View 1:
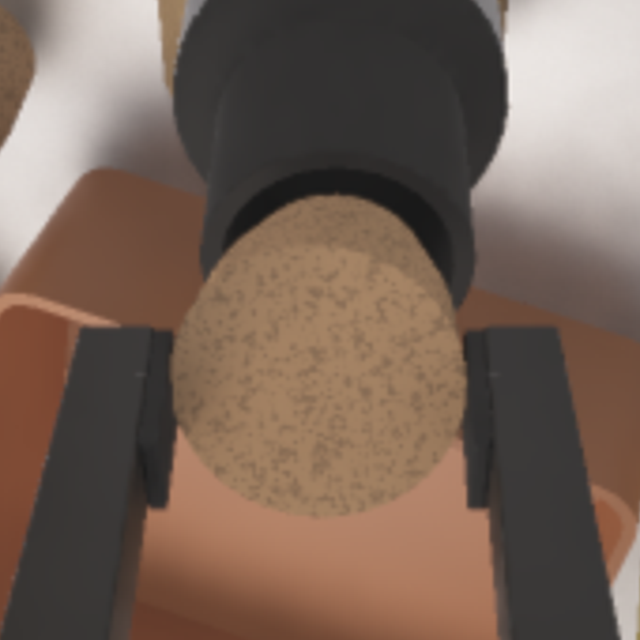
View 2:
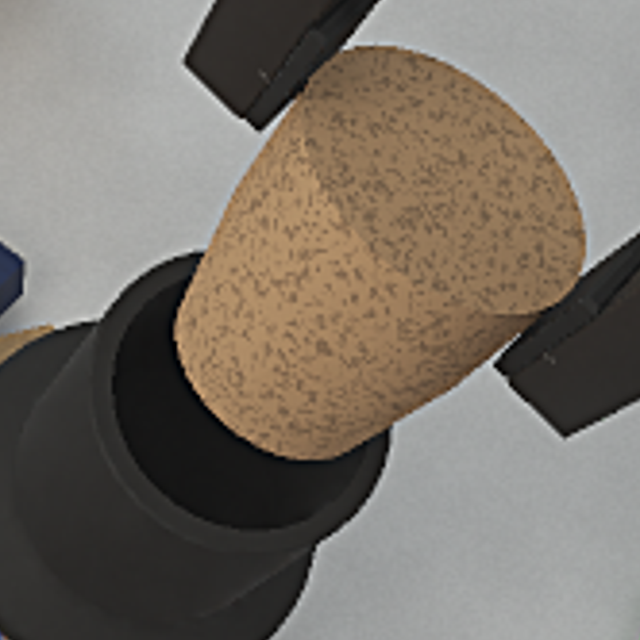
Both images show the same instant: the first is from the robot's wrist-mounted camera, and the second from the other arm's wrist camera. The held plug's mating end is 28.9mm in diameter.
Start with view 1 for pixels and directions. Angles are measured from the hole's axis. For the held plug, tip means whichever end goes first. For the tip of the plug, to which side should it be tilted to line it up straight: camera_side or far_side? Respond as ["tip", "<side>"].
["tip", "camera_side"]
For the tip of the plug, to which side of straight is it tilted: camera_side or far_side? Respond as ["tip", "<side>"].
["tip", "far_side"]
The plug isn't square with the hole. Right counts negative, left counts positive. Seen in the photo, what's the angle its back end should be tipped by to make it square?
-3°
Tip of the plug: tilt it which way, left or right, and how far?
3° to the left
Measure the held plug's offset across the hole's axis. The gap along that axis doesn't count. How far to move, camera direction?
2 mm away from the camera.
